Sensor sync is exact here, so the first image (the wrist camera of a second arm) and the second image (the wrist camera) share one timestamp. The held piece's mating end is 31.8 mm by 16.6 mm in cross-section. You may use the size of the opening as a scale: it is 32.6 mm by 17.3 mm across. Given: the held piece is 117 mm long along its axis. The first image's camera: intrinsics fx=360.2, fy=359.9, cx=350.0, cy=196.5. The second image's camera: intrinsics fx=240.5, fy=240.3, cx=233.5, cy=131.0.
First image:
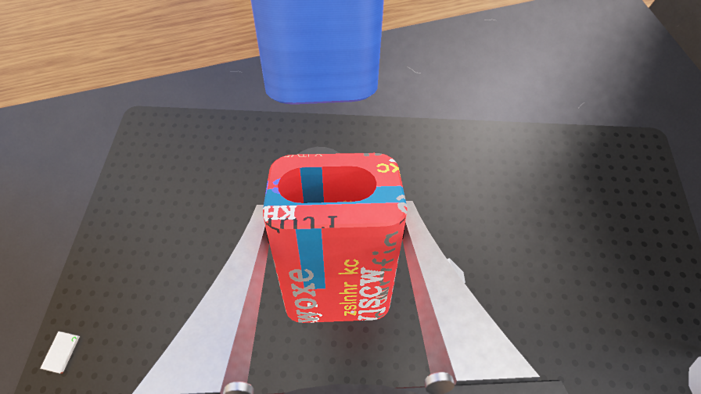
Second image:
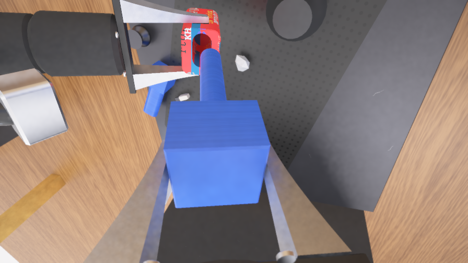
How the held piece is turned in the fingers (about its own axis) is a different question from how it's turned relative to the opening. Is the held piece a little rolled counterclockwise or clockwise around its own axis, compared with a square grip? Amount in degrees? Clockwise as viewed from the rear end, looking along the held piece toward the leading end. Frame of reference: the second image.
1° clockwise
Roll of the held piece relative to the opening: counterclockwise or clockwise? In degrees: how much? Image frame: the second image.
4° counterclockwise
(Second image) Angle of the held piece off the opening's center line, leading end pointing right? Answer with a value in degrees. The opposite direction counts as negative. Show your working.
Leading end at (210, 66)
50 mm back along its center line: (212, 100)
If it were straight, that would be at (211, 100)
The difference has a component of 1.0 px right
At about 1.48 px/mm, that's 1.0 / 1.48 = 0.7 mm
Its rear end leans asin(0.7 / 50) = 1° that way, so its leading end points left
Final answer: -1
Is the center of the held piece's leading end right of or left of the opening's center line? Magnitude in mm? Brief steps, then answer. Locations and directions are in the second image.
Leading end at (210, 66), opening at (201, 51)
Gap along the axis ≈ 29.5 mm
Pushed straight in, it lands at (210, 51)
Its miss has a component of 8.3 px right
Scale that way ≈ 1.09 px/mm
Offset = 8.3 / 1.09 = 7.6 mm
Final answer: 7.6 mm right
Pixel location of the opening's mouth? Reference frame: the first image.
(327, 183)
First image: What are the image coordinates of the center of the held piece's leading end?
(322, 90)
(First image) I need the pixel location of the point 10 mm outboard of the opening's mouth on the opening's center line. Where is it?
(326, 160)
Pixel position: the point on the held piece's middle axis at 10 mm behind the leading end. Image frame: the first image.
(320, 56)
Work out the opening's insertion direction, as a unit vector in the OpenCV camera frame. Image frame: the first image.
[-0.01, 0.71, 0.71]
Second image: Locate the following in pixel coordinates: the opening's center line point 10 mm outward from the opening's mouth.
(201, 56)
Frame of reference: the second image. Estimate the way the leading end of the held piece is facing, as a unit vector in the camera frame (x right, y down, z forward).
[-0.10, -0.67, 0.74]
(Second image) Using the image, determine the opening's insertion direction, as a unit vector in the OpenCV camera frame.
[-0.09, -0.67, 0.74]
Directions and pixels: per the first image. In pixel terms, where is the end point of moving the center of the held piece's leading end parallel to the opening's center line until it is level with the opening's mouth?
(325, 168)
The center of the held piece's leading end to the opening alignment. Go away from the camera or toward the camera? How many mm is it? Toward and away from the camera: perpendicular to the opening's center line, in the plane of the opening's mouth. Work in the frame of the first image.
7.6 mm toward
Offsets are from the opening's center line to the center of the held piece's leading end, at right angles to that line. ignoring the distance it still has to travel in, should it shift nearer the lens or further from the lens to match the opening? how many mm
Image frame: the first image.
nearer the lens, 7.6 mm
